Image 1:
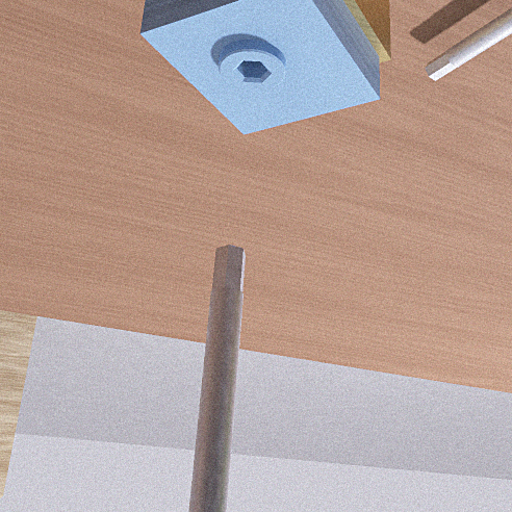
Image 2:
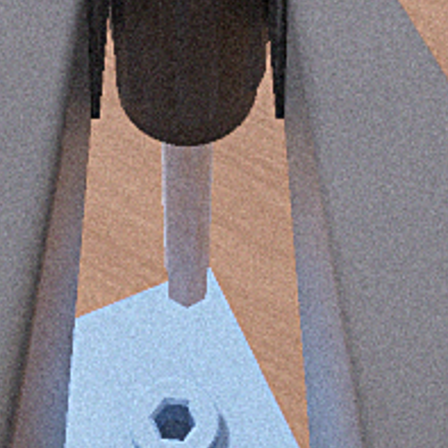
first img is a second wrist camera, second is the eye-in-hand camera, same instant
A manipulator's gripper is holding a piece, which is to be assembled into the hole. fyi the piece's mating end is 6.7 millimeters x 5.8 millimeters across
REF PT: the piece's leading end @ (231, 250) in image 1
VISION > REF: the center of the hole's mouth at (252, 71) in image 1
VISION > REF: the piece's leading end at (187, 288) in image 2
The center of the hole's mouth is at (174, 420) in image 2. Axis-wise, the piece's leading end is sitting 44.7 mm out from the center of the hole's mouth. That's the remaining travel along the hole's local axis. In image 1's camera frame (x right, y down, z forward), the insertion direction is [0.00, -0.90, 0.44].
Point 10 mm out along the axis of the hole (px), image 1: (249, 107)
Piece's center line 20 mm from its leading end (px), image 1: (223, 339)
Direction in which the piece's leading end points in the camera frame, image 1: [0.00, -0.87, 0.49]
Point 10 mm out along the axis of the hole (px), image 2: (174, 397)
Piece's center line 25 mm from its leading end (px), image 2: (187, 217)
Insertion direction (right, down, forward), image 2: [0.00, 0.60, 0.80]
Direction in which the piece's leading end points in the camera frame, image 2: [0.00, 0.55, 0.83]
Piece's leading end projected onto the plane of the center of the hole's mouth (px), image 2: (188, 404)
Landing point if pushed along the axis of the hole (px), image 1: (243, 79)
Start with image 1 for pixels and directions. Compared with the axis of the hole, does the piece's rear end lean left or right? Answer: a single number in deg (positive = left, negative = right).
0.7
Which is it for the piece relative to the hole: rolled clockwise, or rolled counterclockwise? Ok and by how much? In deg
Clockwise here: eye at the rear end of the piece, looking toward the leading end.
23.7° clockwise
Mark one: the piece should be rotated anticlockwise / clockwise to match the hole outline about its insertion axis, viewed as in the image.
anticlockwise
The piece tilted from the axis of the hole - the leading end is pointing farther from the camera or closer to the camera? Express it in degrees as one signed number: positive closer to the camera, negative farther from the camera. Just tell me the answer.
-3.1
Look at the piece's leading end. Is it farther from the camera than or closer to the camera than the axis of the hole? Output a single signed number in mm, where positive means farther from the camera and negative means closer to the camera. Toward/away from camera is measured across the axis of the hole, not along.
3.1
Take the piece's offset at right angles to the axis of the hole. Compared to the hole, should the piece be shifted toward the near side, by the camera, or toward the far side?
Toward the near side, 3.1 mm.
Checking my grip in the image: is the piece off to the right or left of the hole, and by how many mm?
Left, 1.8 mm
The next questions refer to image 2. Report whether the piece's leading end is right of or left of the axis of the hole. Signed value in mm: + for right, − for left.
2.4
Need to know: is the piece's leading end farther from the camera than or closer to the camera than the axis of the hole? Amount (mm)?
2.8 mm farther
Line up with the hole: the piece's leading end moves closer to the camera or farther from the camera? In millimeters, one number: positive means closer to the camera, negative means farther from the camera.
2.8
